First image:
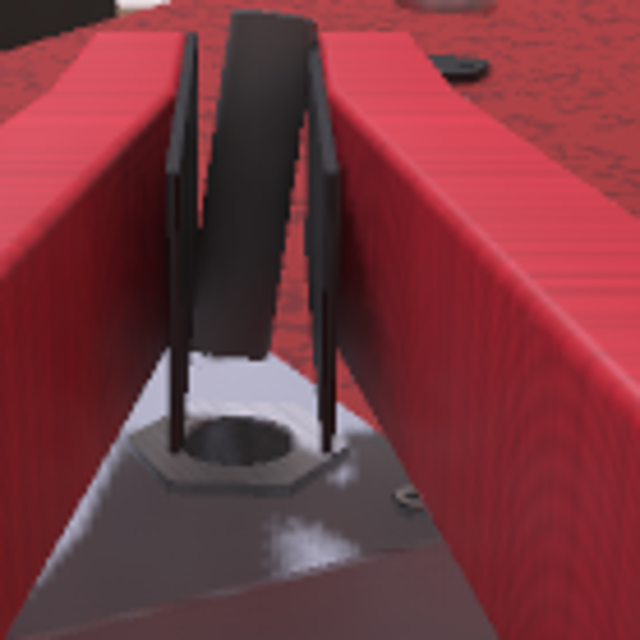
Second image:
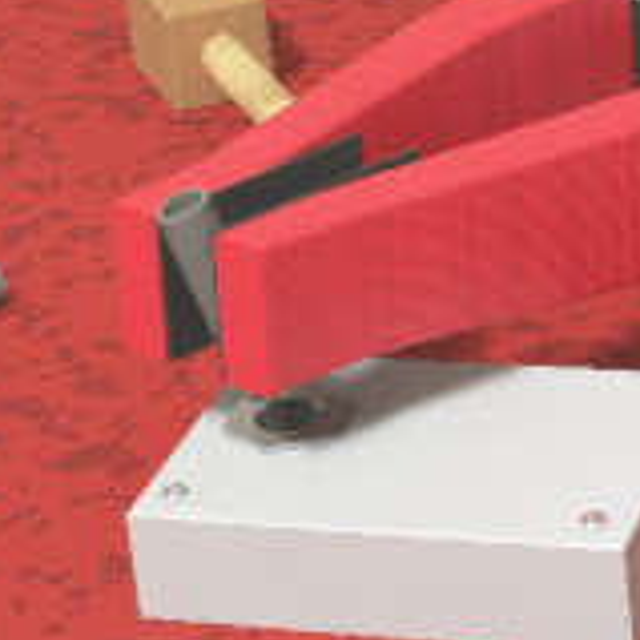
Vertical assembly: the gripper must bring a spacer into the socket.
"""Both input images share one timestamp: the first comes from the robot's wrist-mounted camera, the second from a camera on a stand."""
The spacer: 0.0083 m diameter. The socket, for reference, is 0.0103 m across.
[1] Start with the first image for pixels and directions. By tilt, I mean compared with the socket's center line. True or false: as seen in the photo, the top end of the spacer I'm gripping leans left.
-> False

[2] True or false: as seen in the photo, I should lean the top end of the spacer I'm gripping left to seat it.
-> True

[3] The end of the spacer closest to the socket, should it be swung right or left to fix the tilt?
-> It should be swung right.

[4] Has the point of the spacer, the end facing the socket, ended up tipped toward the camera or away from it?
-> Toward the camera

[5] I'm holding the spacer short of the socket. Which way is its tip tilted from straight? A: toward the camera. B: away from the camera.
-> A

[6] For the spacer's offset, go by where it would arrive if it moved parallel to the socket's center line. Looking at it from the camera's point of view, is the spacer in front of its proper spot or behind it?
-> behind

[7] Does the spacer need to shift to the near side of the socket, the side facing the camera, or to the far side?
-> near

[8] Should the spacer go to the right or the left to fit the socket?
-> It should go to the right.

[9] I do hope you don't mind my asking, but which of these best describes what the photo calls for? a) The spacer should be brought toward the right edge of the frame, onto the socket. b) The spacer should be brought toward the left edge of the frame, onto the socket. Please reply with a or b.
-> a

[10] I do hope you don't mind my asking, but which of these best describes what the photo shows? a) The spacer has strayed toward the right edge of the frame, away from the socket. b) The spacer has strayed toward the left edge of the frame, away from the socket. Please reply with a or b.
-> b
